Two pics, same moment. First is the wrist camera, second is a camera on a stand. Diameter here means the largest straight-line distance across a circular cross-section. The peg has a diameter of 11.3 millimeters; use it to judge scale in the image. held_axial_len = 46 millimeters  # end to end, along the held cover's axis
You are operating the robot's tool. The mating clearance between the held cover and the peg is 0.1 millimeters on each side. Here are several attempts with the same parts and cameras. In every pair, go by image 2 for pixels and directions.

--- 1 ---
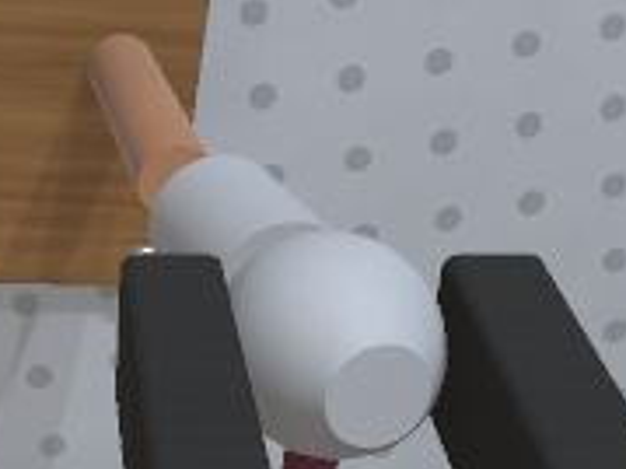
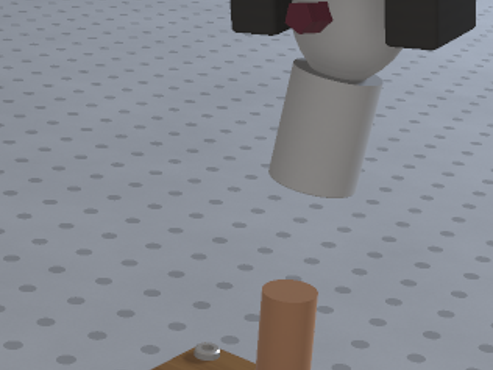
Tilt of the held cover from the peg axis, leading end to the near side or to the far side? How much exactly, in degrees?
Near side, 1°
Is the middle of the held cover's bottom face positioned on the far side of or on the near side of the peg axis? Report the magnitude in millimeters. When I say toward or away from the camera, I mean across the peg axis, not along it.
Far side, 4.5 mm
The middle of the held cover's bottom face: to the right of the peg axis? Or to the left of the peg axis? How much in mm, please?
Right, 2.4 mm
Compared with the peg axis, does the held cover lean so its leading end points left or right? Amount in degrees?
Left, 8°
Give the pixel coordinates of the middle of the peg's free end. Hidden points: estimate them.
[289, 290]

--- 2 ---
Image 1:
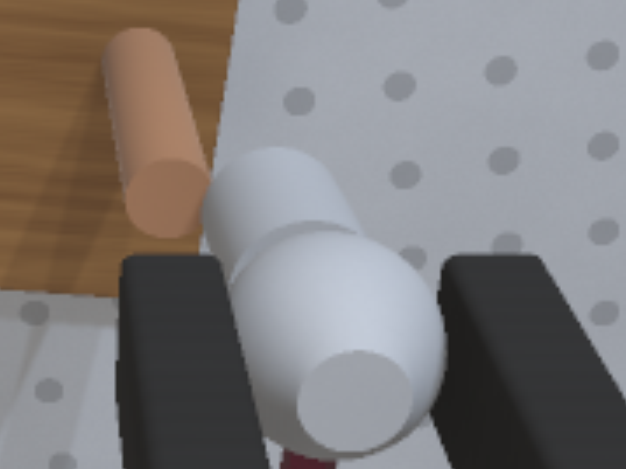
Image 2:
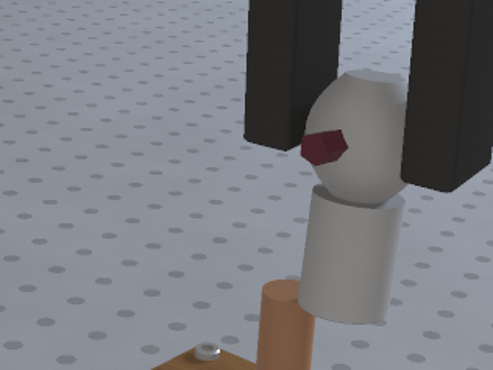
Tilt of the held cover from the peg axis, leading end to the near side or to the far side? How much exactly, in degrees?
Near side, 4°
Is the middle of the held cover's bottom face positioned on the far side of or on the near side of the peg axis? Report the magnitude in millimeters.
Near side, 7.2 mm
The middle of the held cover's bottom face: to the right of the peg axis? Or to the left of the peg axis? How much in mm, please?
Right, 10.7 mm
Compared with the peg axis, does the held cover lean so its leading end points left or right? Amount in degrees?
Left, 2°
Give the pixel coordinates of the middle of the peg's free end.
[289, 290]
